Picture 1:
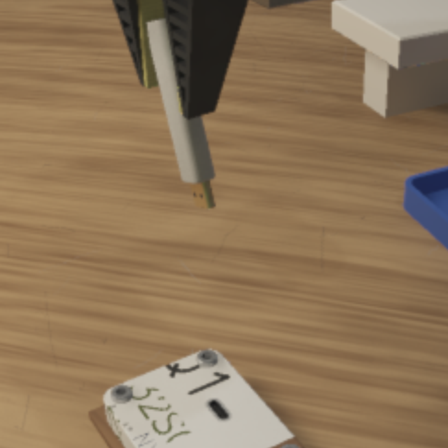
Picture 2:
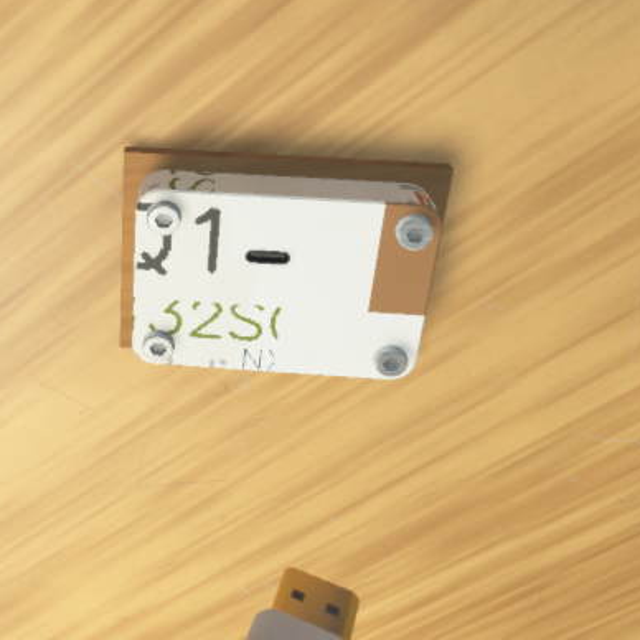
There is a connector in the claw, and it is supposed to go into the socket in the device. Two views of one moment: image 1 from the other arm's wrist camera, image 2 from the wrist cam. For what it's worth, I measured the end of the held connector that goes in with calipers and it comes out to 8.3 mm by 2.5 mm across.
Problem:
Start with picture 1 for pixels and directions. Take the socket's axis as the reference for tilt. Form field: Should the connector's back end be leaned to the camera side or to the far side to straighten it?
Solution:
The back end should be leaned 20° to the camera side.
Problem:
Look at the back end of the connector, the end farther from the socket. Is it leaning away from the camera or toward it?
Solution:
Away
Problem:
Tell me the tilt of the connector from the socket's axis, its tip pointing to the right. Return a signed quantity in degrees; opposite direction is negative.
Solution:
10
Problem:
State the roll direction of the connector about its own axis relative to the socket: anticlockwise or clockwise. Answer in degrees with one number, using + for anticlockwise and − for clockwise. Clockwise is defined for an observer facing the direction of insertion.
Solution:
1
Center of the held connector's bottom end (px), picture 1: [205, 206]
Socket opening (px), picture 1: [218, 409]
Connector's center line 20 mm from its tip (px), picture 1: [186, 128]
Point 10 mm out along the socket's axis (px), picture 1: [216, 385]
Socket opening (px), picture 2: [267, 257]
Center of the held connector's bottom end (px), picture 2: [321, 585]
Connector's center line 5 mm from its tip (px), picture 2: [309, 624]
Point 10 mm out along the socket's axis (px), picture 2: [272, 284]
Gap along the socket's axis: 71 mm
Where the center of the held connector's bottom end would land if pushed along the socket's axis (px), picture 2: [267, 257]
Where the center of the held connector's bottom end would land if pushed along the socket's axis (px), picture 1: [218, 409]
